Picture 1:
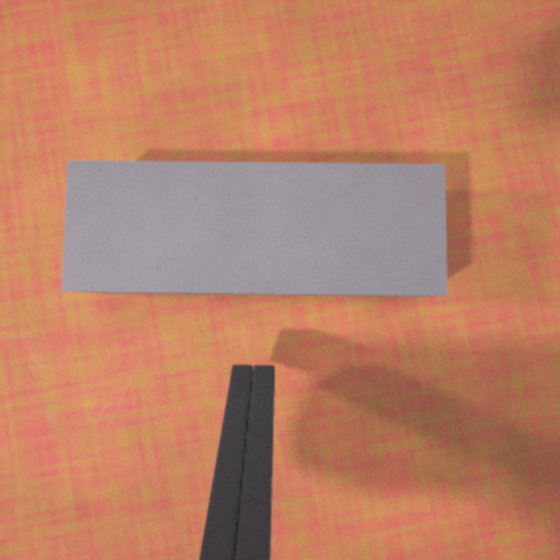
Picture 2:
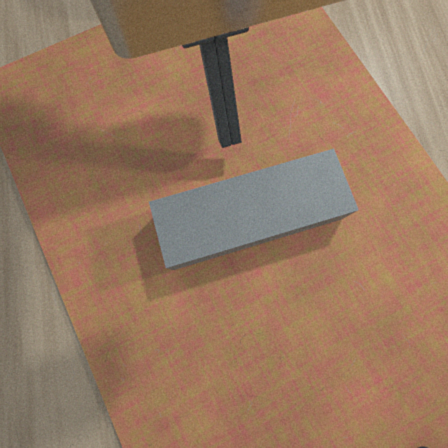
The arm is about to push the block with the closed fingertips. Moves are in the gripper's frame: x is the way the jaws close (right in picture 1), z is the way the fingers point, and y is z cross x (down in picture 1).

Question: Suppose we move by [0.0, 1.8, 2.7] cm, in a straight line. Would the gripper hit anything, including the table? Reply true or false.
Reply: true
